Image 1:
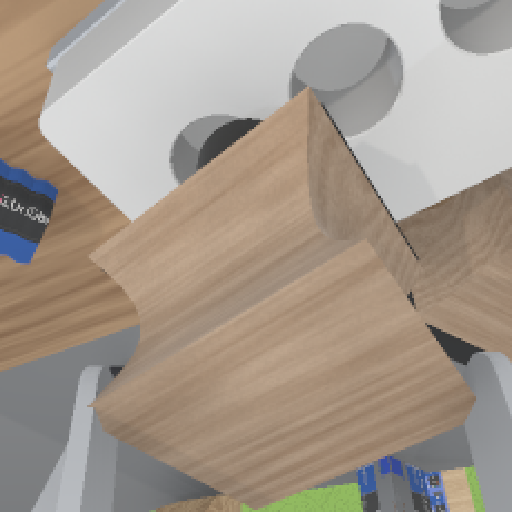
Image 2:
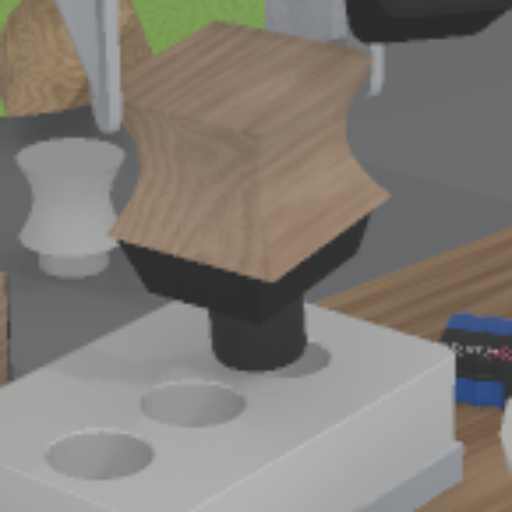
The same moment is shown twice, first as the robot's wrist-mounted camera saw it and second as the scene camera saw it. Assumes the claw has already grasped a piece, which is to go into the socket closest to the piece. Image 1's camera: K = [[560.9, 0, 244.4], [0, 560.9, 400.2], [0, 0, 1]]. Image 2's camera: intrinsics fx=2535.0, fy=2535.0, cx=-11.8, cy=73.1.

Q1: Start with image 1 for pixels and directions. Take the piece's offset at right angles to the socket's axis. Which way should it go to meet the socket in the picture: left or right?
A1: Left

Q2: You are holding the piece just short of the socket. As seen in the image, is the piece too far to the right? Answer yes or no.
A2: Yes

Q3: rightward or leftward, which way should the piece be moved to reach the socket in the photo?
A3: leftward

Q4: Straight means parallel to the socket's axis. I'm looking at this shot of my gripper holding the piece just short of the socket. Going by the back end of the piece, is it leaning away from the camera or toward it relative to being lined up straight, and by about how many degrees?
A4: Toward the camera, 4°

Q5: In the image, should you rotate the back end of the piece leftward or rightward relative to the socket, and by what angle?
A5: Leftward, 5°

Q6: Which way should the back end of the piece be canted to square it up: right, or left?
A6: It should be canted left.

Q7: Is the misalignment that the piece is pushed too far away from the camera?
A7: No

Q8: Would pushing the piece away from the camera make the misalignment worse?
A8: No

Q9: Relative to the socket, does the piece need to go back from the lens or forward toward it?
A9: Back from the lens, 2.9 mm.
